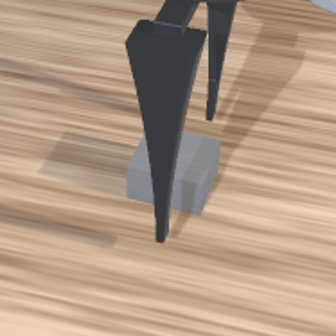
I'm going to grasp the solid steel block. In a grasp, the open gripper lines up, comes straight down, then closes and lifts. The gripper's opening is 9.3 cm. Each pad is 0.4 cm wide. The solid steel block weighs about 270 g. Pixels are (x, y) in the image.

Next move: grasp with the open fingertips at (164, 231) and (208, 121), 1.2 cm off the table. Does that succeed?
Yes
